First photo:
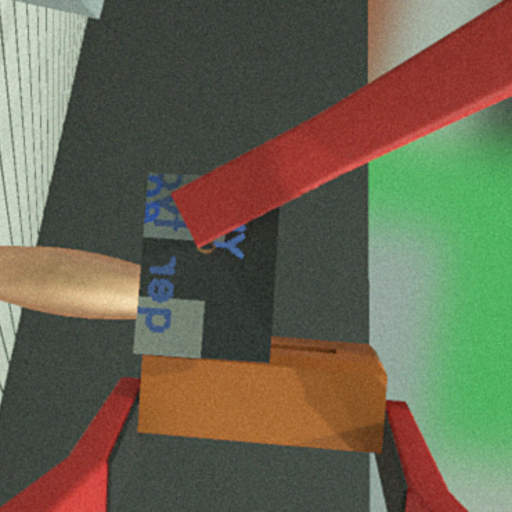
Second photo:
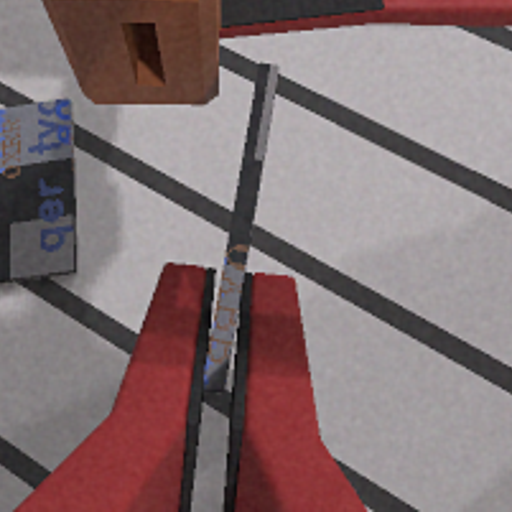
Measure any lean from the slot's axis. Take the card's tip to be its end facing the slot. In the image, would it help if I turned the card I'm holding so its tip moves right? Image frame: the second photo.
No
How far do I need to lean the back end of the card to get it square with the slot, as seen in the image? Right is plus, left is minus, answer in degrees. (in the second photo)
10°
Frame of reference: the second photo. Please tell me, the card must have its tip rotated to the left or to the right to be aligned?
To the left.
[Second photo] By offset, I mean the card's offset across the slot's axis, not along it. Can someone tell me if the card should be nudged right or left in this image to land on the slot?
It should be nudged left.
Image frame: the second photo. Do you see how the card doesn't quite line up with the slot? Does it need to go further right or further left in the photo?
It needs to go further left.
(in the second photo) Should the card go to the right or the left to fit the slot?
It should go to the left.
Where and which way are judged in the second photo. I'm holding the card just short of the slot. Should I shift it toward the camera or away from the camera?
I should shift it toward the camera.
